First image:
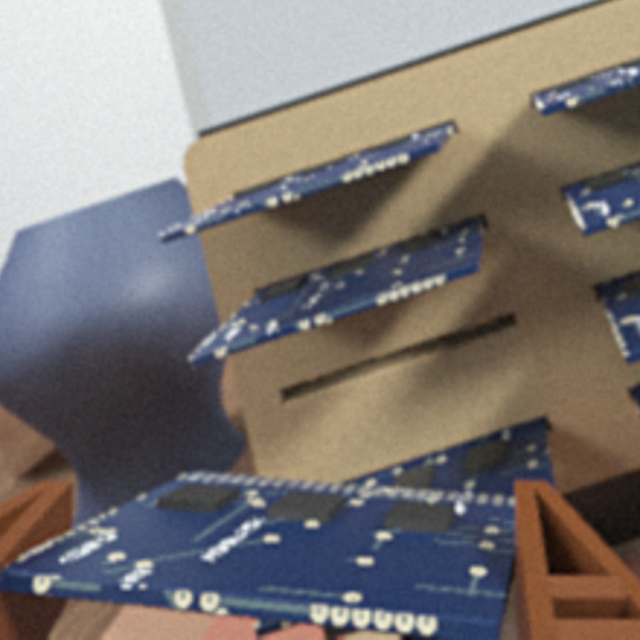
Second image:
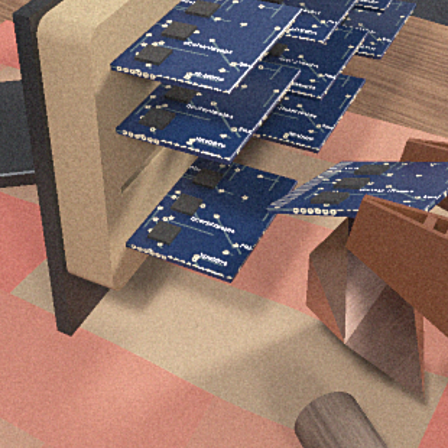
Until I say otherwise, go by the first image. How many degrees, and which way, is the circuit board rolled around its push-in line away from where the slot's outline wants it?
18° clockwise.
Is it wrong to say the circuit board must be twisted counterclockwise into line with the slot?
No
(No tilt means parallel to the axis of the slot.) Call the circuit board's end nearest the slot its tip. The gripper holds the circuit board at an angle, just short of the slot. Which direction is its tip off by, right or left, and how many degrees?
Right, 10 degrees
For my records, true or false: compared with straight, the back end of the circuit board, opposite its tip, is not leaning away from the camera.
True
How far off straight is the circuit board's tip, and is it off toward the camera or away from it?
13°, away from the camera
